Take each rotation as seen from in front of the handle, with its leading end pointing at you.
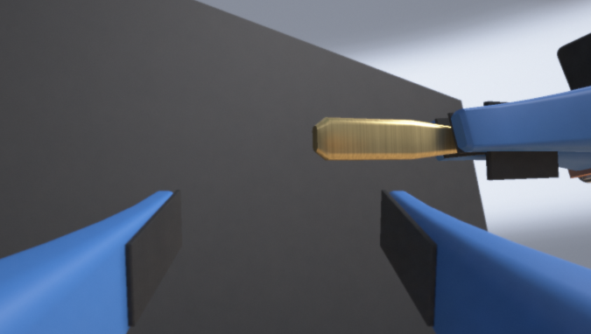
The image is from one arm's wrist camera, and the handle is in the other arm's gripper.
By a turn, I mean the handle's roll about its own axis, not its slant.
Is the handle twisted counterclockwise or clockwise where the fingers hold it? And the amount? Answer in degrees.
12° clockwise
